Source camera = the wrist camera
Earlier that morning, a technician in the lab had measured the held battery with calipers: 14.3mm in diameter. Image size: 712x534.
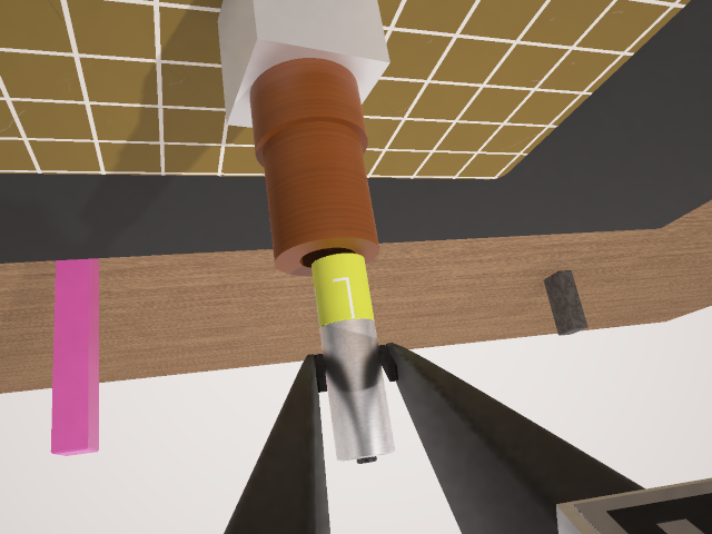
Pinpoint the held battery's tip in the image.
(337, 261)

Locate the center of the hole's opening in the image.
(327, 258)

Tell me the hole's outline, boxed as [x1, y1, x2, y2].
[299, 247, 355, 268]

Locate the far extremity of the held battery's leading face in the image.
(338, 269)

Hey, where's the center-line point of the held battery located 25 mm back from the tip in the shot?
(351, 354)

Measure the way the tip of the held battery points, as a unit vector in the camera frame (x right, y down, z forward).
[-0.15, -0.94, 0.29]

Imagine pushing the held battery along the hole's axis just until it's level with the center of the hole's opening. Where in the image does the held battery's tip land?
(337, 260)

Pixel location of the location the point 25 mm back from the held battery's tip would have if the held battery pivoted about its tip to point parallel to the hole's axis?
(351, 353)

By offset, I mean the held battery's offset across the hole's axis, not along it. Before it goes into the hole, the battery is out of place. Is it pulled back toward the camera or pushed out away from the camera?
Pushed out

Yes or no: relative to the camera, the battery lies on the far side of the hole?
Yes

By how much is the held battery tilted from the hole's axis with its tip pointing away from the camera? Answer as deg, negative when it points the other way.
-1.6

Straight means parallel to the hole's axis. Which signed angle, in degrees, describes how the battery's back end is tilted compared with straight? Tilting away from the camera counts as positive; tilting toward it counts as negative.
+1.6°
